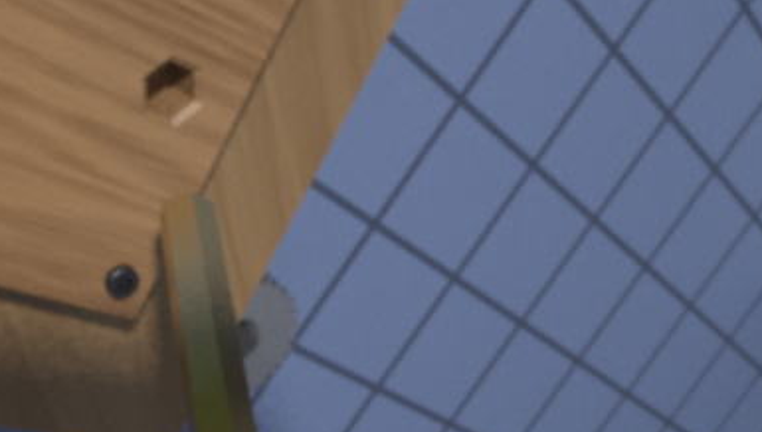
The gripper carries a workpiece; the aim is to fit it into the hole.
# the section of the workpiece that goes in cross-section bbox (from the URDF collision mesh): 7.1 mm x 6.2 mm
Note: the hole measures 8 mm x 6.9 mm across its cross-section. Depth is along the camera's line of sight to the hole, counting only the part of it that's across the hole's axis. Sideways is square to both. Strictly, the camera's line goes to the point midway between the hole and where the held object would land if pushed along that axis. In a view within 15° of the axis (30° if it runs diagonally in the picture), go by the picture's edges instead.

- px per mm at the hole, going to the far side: 6.7
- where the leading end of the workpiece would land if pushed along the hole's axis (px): (143, 170)
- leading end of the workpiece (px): (186, 207)
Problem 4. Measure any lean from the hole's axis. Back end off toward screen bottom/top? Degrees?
Toward screen bottom, 30°
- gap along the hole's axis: 13 mm
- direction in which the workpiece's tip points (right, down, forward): [-0.17, -0.79, 0.58]
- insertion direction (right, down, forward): [-0.50, -0.41, 0.77]
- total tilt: 31°
